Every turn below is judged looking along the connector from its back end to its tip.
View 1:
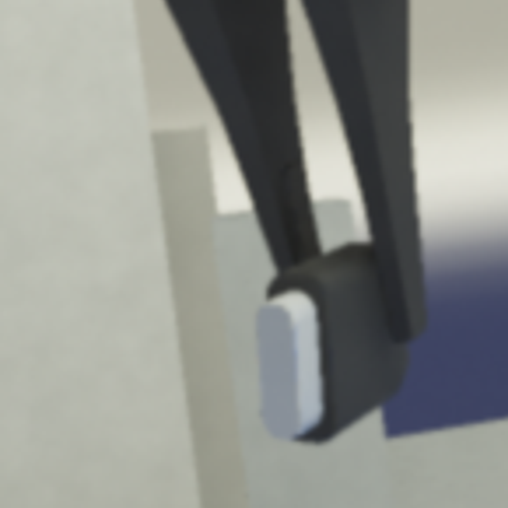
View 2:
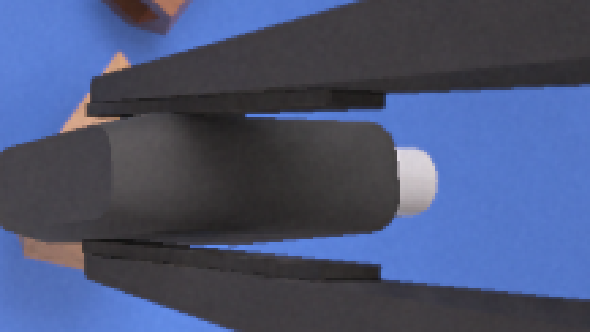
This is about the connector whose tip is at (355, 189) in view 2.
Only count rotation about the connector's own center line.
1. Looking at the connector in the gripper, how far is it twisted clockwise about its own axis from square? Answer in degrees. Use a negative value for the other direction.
-7

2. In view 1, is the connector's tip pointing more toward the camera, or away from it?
Toward
